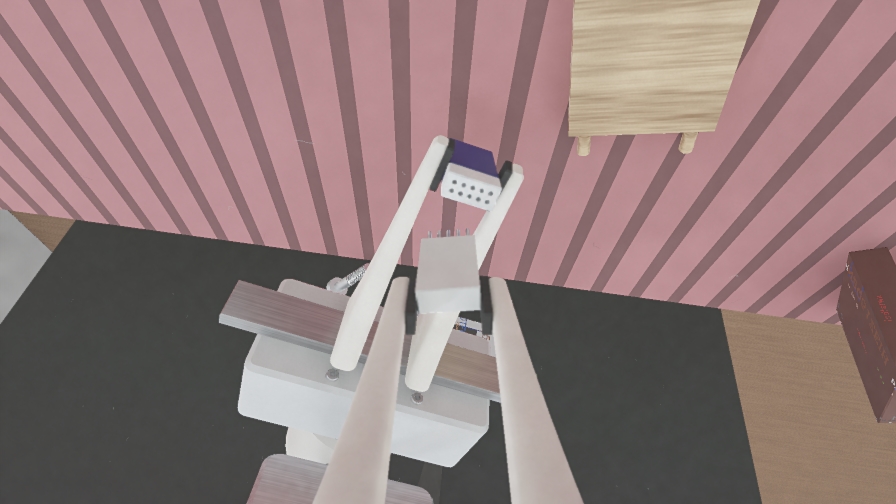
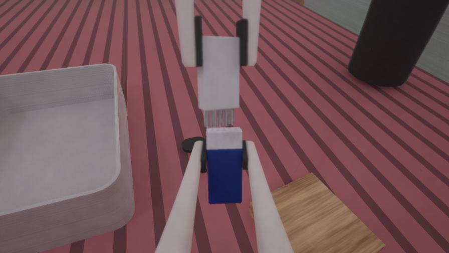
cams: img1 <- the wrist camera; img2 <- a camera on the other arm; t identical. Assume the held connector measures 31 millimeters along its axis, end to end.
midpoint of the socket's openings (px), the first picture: (471, 192)
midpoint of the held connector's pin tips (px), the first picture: (448, 235)
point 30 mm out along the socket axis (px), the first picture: (476, 244)
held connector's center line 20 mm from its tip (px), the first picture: (448, 273)
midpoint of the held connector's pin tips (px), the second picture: (219, 125)
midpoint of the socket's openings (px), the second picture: (223, 129)
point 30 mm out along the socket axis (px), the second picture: (222, 56)
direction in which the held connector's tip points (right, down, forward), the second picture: [0.01, 0.97, 0.23]
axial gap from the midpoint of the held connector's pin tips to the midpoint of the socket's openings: 4 mm
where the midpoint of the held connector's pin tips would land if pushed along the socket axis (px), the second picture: (219, 137)
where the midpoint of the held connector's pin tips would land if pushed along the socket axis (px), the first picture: (449, 228)
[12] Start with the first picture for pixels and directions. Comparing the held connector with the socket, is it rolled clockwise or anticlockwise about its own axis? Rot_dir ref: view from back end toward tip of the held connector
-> anticlockwise
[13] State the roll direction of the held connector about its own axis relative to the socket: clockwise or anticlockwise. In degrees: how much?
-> 23° anticlockwise
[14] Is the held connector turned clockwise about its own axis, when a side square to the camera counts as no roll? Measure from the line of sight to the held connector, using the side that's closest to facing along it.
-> no
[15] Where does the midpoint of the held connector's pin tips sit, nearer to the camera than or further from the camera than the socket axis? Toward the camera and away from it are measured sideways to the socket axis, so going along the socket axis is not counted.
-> further
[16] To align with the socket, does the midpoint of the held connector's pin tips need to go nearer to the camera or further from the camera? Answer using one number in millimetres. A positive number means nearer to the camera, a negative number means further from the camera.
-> 10
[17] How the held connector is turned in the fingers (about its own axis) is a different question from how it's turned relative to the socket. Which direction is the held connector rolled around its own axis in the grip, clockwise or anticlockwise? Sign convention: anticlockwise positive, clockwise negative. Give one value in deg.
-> 5
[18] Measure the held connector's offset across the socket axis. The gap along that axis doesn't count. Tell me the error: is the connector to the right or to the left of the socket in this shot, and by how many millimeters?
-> To the left, 6 millimeters
